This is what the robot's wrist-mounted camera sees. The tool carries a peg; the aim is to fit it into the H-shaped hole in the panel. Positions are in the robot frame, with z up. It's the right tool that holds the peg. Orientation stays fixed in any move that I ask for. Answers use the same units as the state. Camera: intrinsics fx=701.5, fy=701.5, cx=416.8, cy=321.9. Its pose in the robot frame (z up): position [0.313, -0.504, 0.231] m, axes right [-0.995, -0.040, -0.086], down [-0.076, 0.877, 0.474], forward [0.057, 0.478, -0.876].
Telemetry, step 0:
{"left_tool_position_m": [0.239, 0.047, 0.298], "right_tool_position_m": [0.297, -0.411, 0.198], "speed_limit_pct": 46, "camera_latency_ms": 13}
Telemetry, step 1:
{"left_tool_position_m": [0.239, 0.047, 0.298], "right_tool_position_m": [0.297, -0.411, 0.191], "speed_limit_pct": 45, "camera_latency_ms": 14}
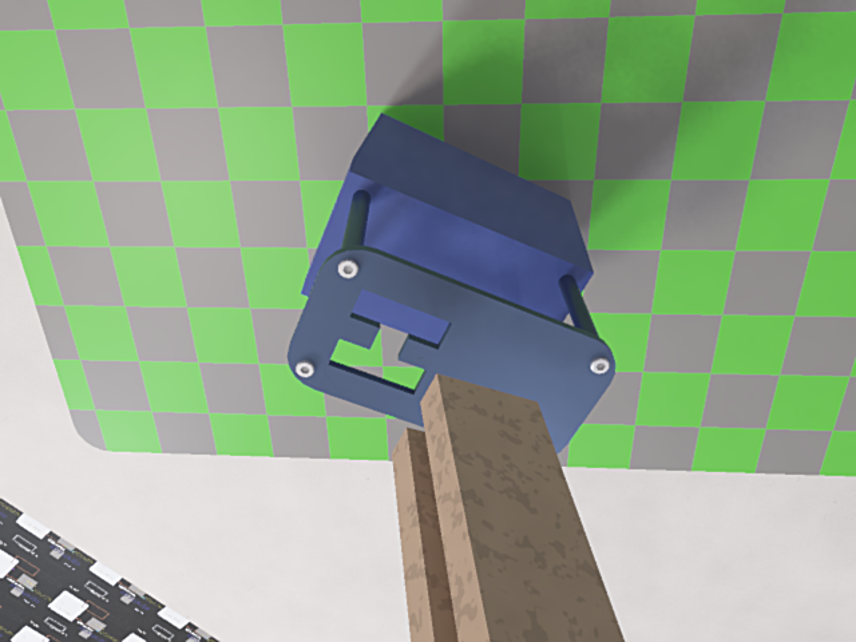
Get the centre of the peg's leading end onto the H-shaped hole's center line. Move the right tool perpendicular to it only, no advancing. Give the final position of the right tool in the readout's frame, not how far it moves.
[0.313, -0.412, 0.192]
